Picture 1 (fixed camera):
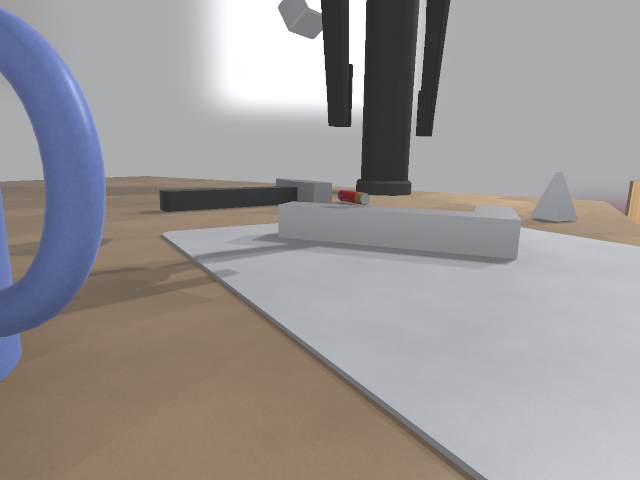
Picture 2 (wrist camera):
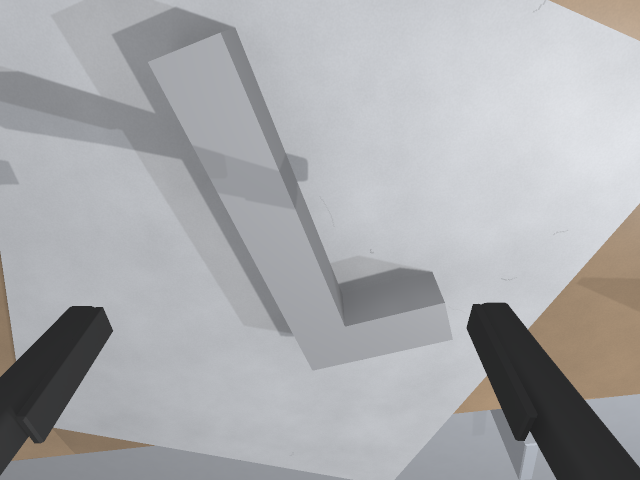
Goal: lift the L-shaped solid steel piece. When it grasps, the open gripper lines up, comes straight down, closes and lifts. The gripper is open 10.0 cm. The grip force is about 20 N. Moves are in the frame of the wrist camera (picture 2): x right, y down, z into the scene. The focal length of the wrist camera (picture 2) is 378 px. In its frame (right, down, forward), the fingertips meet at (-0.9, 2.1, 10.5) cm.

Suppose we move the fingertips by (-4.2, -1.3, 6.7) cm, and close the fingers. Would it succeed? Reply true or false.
false
